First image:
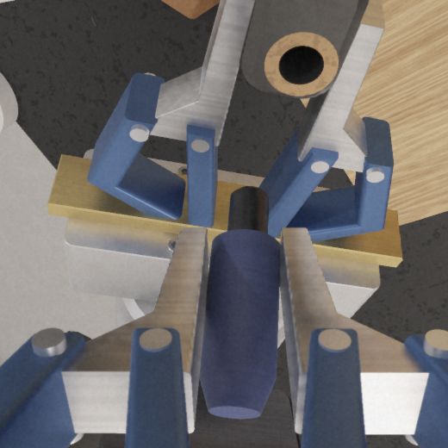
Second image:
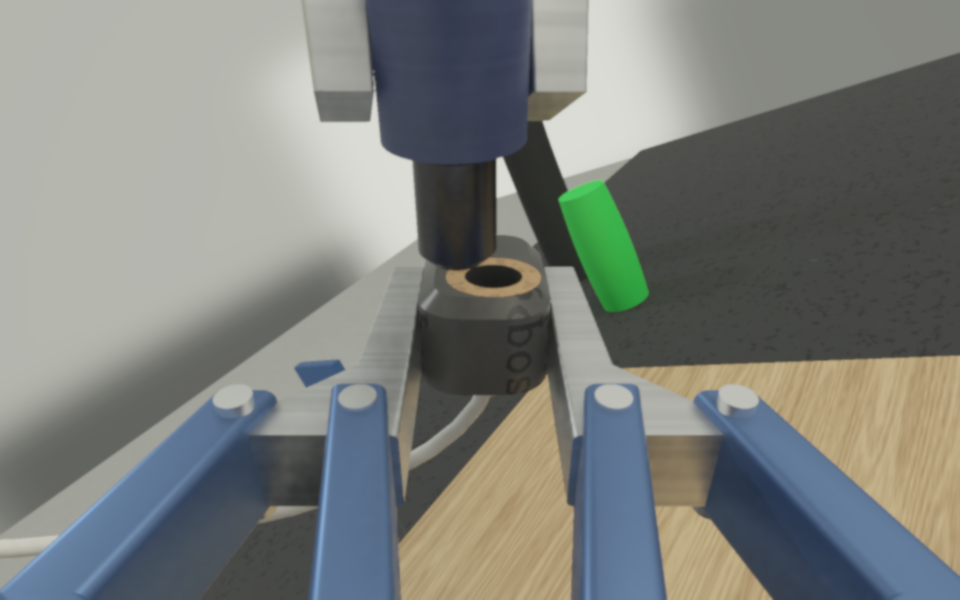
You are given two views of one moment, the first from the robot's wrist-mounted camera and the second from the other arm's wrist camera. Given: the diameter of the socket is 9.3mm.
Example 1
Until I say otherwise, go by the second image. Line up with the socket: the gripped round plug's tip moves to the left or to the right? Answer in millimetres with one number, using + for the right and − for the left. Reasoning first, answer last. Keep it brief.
Leading end at (457, 257), socket at (493, 276)
Gap along the axis ≈ 13.9 mm
Pushed straight in, it lands at (459, 360)
Its miss has a component of 33.6 px to the left
Scale that way ≈ 7.05 px/mm
Offset = 33.6 / 7.05 = 4.8 mm
So: 4.8
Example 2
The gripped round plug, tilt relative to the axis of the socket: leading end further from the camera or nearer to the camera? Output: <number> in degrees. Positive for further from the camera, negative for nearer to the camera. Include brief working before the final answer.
Leading end at (457, 257)
20 mm back along its center line: (451, 77)
If it were straight, that would be at (454, 72)
The difference has a component of 3.2 px nearer to the camera
At about 1.34 px/mm, that's 3.2 / 1.34 = 2.4 mm
Its back end leans asin(2.4 / 20) = 7° that way, so its leading end points further from the camera
So: 7
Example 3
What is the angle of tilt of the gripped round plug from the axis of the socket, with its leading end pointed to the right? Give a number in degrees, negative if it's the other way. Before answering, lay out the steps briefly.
Leading end at (457, 257)
20 mm back along its center line: (451, 77)
If it were straight, that would be at (454, 72)
The difference has a component of 1.8 px to the left
At about 10.13 px/mm, that's 1.8 / 10.13 = 0.2 mm
Its back end leans asin(0.2 / 20) = 1° that way, so its leading end points to the right
So: 1
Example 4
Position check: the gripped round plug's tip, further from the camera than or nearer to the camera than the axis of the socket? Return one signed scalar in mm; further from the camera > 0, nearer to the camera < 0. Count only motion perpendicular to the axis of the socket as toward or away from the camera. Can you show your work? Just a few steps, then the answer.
The second image: leading end at (457, 257), socket at (493, 276)
The first image: leading end at (250, 194), socket at (301, 65)
Let g be the gap along the axis, d the offset away from the second image's camera, and s the offset to the right in the second image
s ≈ -4.8 mm
In the second image it looks 2.2 mm out along the axis: 0.91 g + 0.41 d + 0.01 s = 2.2
In the first image it looks 26.5 mm out along the axis: 0.58 g - 0.77 d + 0.26 s = 26.5
Solving: g = 14.0 mm, d = -25.5 mm
So: -25.5
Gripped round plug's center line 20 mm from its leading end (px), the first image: (244, 272)
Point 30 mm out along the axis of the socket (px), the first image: (306, 171)
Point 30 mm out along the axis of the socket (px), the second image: (495, 79)
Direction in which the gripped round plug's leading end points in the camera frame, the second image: [0.01, 0.84, 0.55]
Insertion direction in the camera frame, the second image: [0.00, 0.90, 0.44]
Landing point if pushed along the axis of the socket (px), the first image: (251, 150)
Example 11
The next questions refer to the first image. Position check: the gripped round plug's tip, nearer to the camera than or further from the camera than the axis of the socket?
Further
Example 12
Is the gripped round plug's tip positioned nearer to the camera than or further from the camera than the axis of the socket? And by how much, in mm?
23.6 mm further
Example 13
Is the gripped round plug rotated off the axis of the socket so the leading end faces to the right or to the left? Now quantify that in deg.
2° right
